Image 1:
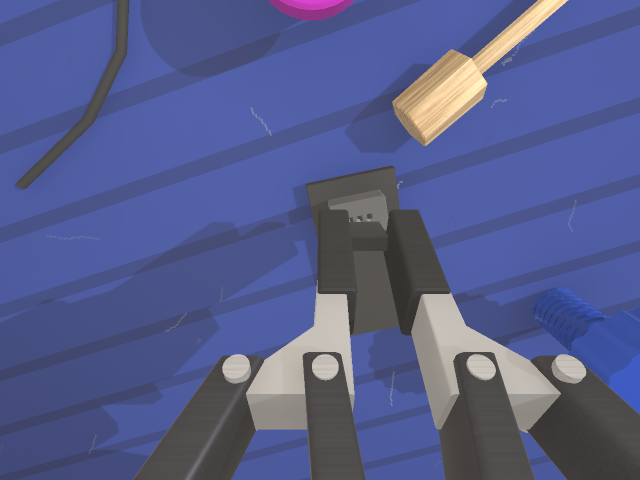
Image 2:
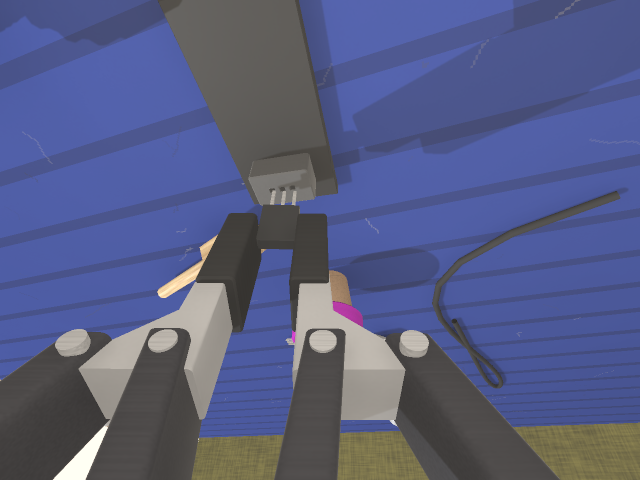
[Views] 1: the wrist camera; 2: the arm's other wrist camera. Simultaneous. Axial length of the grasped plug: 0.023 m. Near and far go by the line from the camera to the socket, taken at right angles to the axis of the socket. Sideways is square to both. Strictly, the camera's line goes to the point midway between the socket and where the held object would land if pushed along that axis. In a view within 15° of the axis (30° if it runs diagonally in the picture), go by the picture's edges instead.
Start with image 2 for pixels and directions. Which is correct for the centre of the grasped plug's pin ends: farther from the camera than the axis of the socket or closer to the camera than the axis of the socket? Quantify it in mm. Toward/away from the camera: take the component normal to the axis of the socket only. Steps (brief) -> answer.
Image 2: tip at [284, 191], socket at [282, 189]
Image 1: tip at [357, 220], socket at [359, 218]
Let g be the gap along the axis, d the offset away from image 2's camera, and s the offset to the right in image 2
s ≈ 0.9 mm
In image 2 it looks 0.7 mm out along the axis: 0.67 g + 0.75 d = 0.7
In image 1 it looks 0.3 mm out along the axis: 0.33 g - 0.75 d - 0.57 s = 0.3
Solving: g = 1.5 mm, d = -0.4 mm
Answer: closer, 0.4 mm

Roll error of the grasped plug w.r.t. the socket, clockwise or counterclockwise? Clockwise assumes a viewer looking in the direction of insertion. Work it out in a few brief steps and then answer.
Across its tip, its midline runs from [272, 191] to [296, 192]
Matched to the socket, that would run from [273, 193] to [296, 190]
So it's rolled about 12° clockwise
Answer: clockwise

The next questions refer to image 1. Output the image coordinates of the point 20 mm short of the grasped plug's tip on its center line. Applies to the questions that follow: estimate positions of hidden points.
[366, 240]

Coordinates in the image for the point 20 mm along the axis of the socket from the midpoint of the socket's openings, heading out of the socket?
[369, 237]

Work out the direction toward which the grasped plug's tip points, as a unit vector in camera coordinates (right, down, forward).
[-0.03, -0.35, 0.93]

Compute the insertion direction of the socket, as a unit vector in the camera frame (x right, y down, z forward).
[-0.03, -0.35, 0.93]

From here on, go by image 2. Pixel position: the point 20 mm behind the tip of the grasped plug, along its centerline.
[277, 236]

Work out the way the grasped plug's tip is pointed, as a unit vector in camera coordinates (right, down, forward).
[0.03, -0.76, 0.65]

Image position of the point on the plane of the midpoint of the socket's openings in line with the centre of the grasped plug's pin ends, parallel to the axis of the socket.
[285, 188]

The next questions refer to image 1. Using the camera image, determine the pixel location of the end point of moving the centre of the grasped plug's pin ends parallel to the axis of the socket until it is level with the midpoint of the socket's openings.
[357, 219]

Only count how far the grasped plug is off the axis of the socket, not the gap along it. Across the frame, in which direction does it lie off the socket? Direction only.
left
